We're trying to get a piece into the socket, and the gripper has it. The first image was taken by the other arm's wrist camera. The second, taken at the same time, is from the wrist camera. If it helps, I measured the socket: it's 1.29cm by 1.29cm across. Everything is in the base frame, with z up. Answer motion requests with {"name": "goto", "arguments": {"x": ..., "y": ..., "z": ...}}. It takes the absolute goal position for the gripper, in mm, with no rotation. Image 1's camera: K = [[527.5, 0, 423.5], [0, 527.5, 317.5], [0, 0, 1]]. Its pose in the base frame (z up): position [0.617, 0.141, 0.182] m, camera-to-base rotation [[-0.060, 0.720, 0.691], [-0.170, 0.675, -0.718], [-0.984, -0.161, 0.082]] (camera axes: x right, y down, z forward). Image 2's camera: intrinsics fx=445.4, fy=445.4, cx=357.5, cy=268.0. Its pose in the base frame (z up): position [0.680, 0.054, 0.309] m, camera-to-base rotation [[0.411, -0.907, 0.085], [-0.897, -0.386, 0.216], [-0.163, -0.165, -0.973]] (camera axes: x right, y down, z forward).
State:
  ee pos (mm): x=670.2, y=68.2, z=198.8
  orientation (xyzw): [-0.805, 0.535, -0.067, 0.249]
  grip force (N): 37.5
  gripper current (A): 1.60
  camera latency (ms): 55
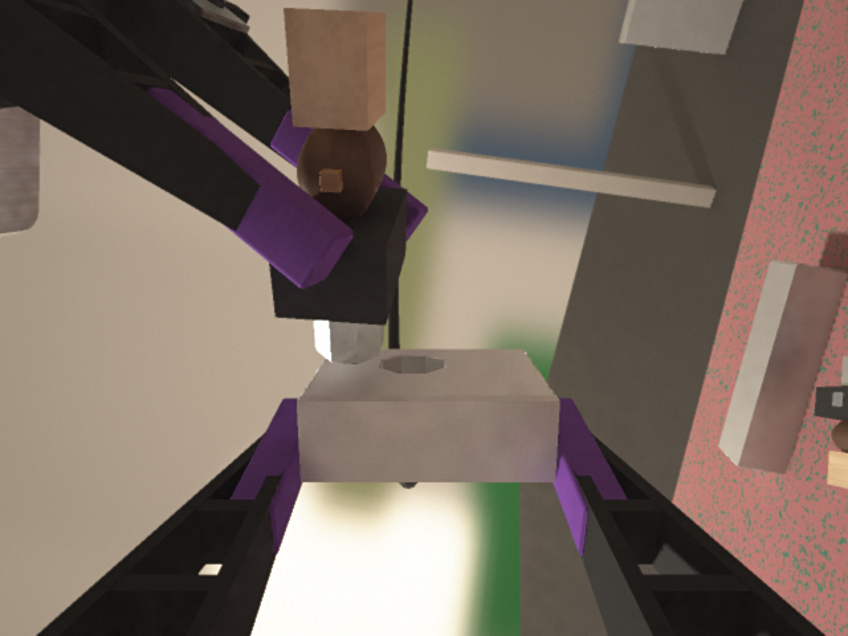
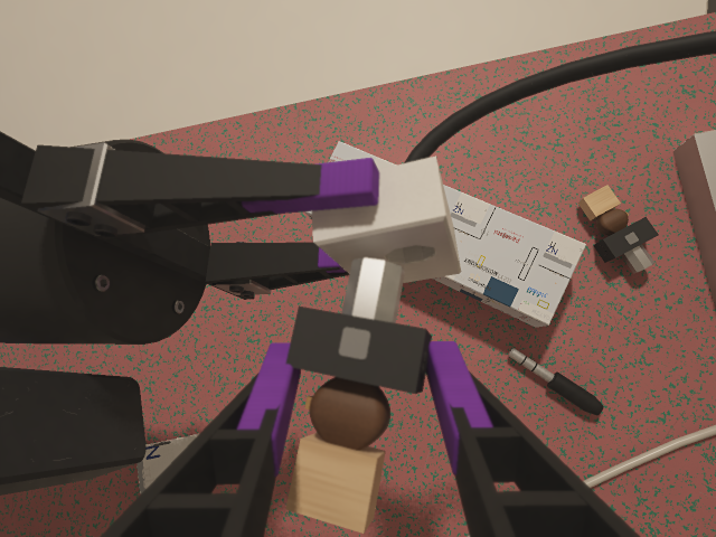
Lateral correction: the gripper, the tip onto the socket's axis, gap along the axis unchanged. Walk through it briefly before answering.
Now at x=670.2, y=68.2, z=198.8
Move by x=2.5, y=-7.2, z=-11.0
x: 670.2 + 2.5 = 672.7
y: 68.2 - 7.2 = 61.0
z: 198.8 - 11.0 = 187.8
Answer: {"name": "goto", "arguments": {"x": 672.7, "y": 61.0, "z": 187.8}}

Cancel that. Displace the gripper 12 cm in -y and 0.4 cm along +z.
{"name": "goto", "arguments": {"x": 670.2, "y": -51.8, "z": 202.8}}
